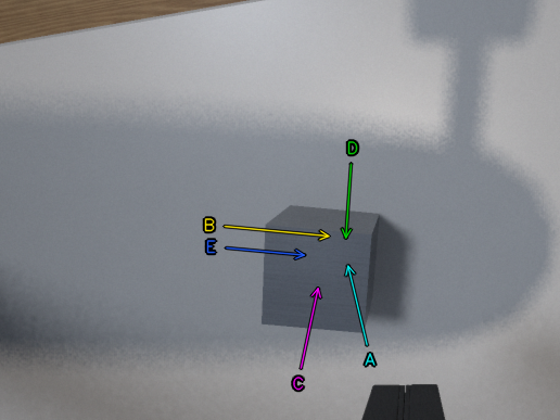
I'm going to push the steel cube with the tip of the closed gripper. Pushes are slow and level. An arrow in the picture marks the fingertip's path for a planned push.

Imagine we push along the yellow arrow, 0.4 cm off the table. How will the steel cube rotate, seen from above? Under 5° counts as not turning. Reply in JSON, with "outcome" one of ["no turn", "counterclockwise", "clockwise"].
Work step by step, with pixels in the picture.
The push goes from (224, 226) to (328, 236).
In the picture, it goes mostly right.
The center of mass is at (324, 265). Projected to the push's height, it's at (331, 253).
The push's line passes above the center of mass.
Pushing right, above the center of mass, turns it clockwise.
Answer: {"outcome": "clockwise"}
